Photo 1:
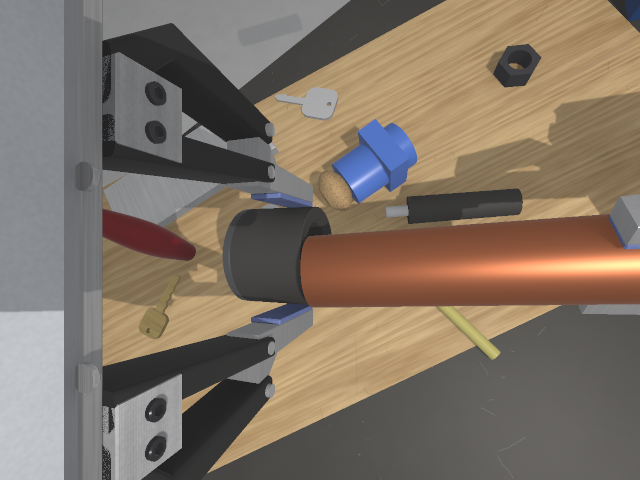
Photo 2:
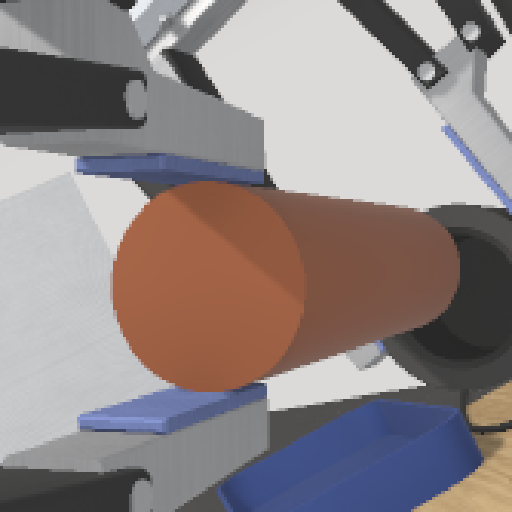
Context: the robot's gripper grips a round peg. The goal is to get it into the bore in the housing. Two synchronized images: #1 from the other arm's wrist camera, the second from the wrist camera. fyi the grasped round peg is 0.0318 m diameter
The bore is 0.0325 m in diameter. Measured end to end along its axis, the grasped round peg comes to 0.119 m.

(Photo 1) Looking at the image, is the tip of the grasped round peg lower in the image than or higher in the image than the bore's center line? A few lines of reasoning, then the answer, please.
Tip at (313, 271), bore at (318, 255)
Gap along the axis ≈ 2.6 mm
Pushed straight in, it lands at (307, 271)
Its miss has a component of 15.8 px toward the bottom of the picture
Scale that way ≈ 2.13 px/mm
Offset = 15.8 / 2.13 = 7.4 mm
Answer: Lower
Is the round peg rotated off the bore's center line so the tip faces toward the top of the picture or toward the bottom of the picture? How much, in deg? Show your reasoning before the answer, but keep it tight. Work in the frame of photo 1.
Tip at (313, 271)
50 mm back along its center line: (430, 266)
If it were straight, that would be at (430, 275)
The difference has a component of 8.4 px toward the top of the picture
At about 2.5 px/mm, that's 8.4 / 2.5 = 3.4 mm
Its tail end leans asin(3.4 / 50) = 4° that way, so its tip points toward the bottom of the picture
Answer: 4° down
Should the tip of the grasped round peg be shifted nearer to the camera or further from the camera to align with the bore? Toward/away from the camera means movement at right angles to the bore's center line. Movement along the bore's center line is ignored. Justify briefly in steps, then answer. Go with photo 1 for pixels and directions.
Photo 1: tip at (313, 271), bore at (318, 255)
Photo 2: tip at (399, 268), bore at (456, 297)
Let g be the gap along the axis, d the offset away from photo 1's camera, and s the offset downward in photo 1
s ≈ 7.4 mm
In photo 1 it looks -2.5 mm out along the axis: 0.94 g + 0.34 d - 0.01 s = -2.5
In photo 2 it looks -10.4 mm across the axis (down is positive): 0.92 d + 0.4 s = -10.4
Solving: g = 2.7 mm, d = -14.5 mm
Answer: Further
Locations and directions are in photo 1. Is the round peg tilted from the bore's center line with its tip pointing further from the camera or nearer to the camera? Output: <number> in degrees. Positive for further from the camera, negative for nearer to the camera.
-2
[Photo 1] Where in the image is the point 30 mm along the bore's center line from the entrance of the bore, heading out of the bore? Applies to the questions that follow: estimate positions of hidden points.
(379, 256)
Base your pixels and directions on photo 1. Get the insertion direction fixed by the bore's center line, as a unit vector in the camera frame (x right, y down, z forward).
[-0.95, 0.00, 0.33]
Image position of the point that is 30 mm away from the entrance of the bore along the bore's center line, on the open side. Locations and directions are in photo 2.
(421, 305)
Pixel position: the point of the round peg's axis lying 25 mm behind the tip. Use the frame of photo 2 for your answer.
(373, 270)
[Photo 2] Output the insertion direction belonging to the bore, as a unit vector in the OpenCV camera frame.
[0.39, 0.00, 0.92]
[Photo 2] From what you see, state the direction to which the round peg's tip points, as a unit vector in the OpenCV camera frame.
[0.32, 0.01, 0.95]
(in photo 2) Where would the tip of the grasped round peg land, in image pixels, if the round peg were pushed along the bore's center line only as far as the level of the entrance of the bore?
(402, 268)
